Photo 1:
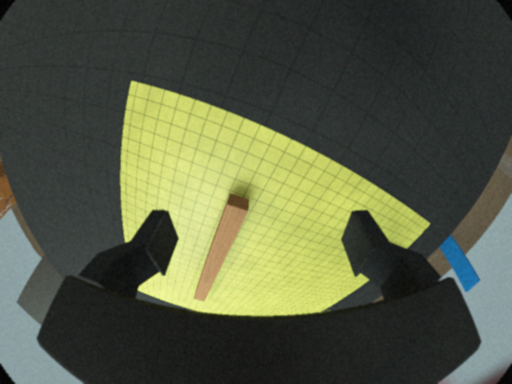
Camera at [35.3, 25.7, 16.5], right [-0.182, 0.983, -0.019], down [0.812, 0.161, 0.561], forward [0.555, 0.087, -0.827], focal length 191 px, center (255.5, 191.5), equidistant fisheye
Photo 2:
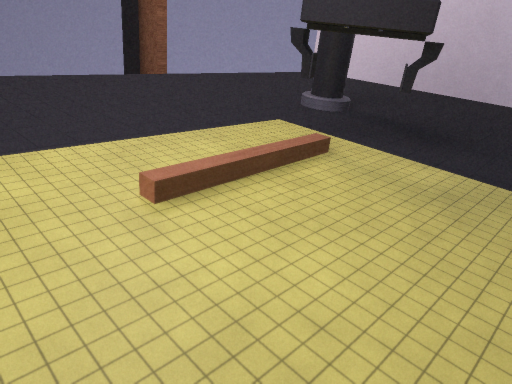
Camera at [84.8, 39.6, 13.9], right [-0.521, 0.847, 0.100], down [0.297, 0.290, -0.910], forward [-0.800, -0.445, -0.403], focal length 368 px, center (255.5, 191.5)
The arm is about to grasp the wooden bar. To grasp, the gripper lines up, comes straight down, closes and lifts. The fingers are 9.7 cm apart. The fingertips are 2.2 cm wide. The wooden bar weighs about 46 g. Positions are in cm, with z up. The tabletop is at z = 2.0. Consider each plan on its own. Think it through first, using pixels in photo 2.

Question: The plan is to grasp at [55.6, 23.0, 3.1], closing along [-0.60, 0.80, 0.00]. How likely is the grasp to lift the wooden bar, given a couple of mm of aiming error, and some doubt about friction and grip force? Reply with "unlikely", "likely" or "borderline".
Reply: Open fingertips: [206, 149] and [307, 156]
Their height above the table: 1.1 cm
Way in: clear.
The fingers overlap it by 0.6 cm from their tips.
Width at the pads: 4.9 cm
Once gripped, the pads press on it head-on.
Weight: about 46 g
Center of mass: [255, 160], 2.1 cm horizontally from the middle of where it's gripped
The pads can hold that.
Answer: likely

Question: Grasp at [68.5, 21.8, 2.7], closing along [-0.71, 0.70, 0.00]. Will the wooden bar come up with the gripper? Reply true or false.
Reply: Open fingertips: [67, 194] and [214, 193]
Their height above the table: 0.7 cm
Way in: clear.
The fingers overlap it by 1.0 cm from their tips.
They only catch its edge, so the first finger pushes it aside.
Answer: false

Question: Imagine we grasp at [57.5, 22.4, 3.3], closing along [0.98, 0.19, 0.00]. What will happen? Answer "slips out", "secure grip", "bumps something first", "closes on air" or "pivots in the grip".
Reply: Open fingertips: [217, 169] and [259, 141]
Their height above the table: 1.3 cm
Way in: a finger hits the wooden bar at [220, 165].
Answer: bumps something first

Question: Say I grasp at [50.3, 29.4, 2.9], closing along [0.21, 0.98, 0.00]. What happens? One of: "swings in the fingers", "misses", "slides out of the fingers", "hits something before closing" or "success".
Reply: Open fingertips: [300, 146] and [384, 174]
Their height above the table: 0.9 cm
Way in: a finger hits the wooden bar at [293, 139].
Answer: hits something before closing

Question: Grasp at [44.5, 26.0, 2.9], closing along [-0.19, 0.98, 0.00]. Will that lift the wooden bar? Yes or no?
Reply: Open fingertips: [288, 132] and [371, 148]
Their height above the table: 0.9 cm
Way in: clear.
The fingers overlap it by 0.8 cm from their tips.
They only catch its edge, so the first finger pushes it aside.
Answer: No
